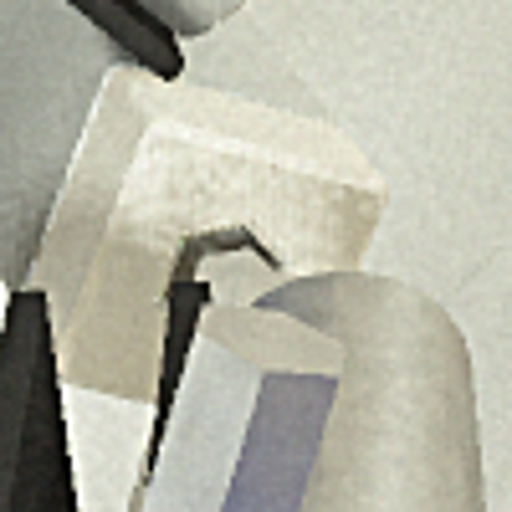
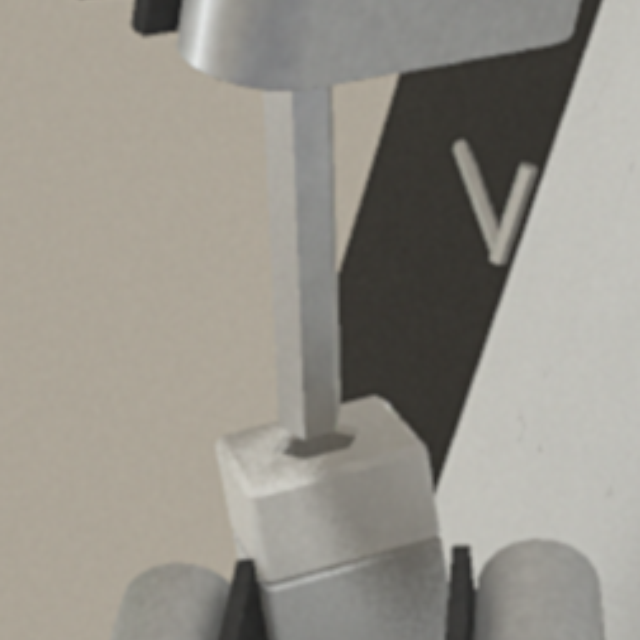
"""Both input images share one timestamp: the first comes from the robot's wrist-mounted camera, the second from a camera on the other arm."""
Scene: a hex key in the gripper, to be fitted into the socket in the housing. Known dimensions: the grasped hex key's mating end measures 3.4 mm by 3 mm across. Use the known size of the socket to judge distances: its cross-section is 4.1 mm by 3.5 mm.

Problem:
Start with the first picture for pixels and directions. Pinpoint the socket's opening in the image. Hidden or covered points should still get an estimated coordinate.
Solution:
x=225, y=285

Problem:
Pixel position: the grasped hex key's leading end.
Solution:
x=237, y=293

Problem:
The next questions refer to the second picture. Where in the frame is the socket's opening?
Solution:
x=317, y=439

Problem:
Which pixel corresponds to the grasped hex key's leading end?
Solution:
x=309, y=421

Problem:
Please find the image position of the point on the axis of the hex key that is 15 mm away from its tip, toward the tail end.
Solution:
x=301, y=187

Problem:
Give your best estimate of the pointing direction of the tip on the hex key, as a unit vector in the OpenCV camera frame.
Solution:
[-0.05, 0.78, 0.62]

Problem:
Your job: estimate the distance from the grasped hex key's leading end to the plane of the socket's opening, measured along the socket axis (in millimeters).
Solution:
1.1 mm

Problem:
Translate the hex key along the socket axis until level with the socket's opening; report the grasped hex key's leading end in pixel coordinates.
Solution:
x=313, y=441

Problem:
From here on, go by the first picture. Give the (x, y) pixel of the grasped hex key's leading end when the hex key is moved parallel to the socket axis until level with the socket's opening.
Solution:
x=227, y=279

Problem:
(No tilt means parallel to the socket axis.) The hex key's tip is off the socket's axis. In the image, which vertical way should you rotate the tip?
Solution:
Up

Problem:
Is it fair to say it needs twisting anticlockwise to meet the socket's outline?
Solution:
No

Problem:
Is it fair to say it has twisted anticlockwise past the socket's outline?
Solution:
Yes

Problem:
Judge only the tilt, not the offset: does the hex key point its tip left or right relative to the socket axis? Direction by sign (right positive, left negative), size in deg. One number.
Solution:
20

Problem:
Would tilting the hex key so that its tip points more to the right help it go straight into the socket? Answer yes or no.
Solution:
no

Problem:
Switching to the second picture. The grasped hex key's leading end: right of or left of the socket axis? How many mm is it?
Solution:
left, 0.2 mm

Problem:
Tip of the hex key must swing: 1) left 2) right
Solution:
2

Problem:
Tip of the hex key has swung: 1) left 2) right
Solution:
1
